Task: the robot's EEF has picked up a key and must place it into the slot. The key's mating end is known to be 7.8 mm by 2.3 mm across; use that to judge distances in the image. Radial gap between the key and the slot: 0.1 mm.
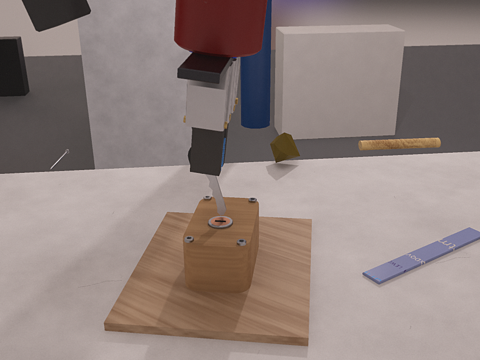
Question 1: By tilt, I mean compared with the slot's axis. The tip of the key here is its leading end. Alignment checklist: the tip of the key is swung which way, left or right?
right
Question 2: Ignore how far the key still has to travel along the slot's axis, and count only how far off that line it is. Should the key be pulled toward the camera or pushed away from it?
pulled
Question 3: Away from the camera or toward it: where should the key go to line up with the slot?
Toward it
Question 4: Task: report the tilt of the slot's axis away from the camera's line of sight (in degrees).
63°
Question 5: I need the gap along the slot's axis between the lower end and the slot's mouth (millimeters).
1.7 mm
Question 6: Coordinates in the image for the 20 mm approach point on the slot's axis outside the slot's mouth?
(219, 195)
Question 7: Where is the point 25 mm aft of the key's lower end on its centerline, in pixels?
(212, 182)
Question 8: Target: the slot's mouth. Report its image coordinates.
(220, 221)
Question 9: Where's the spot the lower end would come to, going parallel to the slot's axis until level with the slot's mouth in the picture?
(222, 216)
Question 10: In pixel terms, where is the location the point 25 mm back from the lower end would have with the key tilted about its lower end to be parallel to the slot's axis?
(221, 182)
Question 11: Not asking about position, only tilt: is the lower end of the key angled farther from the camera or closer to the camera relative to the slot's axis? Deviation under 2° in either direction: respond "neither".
Closer
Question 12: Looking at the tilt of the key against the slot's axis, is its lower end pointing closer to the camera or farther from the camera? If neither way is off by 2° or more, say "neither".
Closer
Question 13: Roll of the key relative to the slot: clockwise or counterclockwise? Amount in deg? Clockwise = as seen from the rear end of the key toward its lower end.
Hard to tell from this view: somewhere between 20° clockwise and 24° counterclockwise. I'd look again from closer, or from another side.
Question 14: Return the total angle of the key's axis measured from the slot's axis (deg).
19°
